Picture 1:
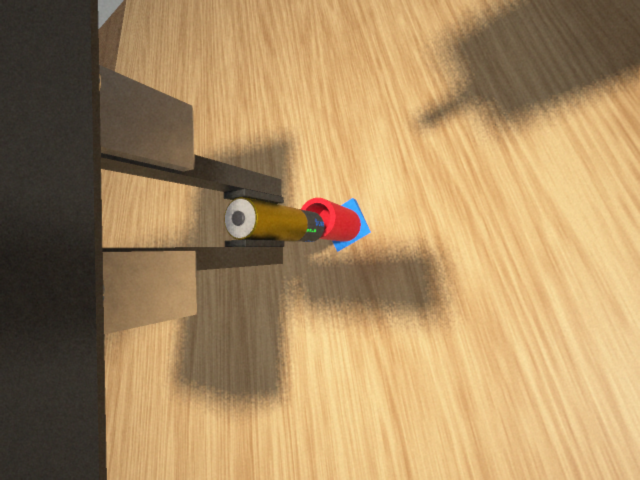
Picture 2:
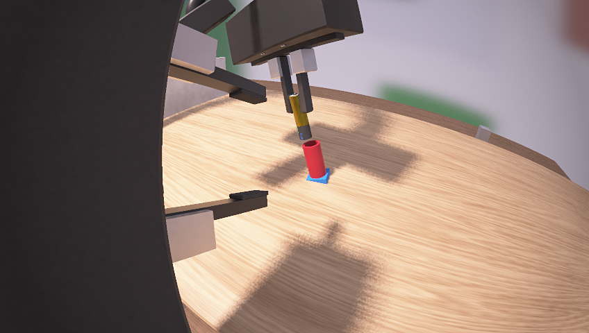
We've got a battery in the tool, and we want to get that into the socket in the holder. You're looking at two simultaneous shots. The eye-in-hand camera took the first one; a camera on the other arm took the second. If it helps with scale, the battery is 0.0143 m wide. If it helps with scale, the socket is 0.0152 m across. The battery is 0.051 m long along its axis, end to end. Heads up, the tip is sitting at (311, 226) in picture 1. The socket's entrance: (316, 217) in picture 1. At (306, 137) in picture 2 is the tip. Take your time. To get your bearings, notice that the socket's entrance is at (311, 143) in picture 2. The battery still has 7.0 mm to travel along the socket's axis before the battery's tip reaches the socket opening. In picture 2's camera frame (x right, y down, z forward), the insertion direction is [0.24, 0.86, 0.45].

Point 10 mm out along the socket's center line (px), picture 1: (307, 215)
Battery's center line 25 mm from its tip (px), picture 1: (281, 223)
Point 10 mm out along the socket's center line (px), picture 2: (309, 135)
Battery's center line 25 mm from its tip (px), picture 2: (300, 116)
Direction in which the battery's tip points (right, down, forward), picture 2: [0.24, 0.88, 0.42]
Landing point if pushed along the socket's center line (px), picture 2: (307, 143)
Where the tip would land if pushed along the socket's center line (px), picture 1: (317, 228)

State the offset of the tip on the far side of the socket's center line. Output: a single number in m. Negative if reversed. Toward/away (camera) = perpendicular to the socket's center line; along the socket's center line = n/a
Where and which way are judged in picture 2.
0.0034

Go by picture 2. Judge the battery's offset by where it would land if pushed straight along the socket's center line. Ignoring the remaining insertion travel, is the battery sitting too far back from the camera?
Yes.

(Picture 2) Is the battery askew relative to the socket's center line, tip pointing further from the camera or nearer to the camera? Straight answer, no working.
Nearer

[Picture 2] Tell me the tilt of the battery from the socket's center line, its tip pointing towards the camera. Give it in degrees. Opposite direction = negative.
2
